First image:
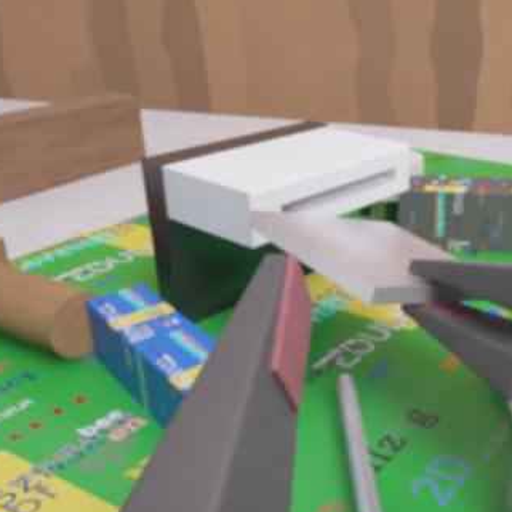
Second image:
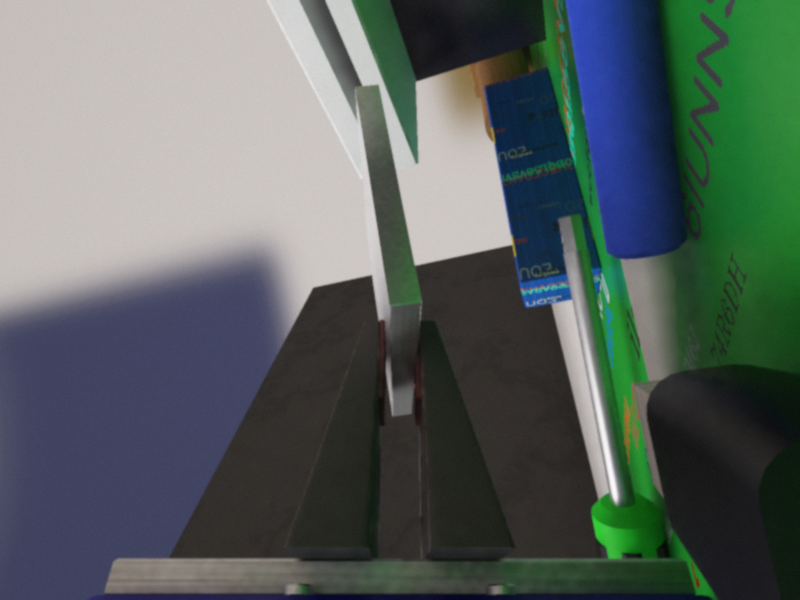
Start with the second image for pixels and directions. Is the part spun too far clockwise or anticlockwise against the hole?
clockwise

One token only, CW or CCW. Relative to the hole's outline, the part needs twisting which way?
CCW

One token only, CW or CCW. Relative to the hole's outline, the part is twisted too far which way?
CW

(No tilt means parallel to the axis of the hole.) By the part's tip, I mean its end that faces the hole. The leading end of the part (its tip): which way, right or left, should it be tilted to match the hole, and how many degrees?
Right, 9°

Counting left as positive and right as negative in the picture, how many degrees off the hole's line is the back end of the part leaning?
-9°

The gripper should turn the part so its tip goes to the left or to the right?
So the tip goes to the right.

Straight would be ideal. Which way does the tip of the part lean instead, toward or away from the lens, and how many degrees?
Toward the lens, 3°

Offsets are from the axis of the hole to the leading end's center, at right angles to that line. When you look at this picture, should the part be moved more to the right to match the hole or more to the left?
left

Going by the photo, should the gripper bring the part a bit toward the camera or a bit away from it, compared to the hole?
A bit toward the camera, 29.1 mm.

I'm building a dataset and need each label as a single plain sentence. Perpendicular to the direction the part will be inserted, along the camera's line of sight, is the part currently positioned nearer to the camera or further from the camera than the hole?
It is positioned further from the camera.

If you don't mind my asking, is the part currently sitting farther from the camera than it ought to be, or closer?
farther
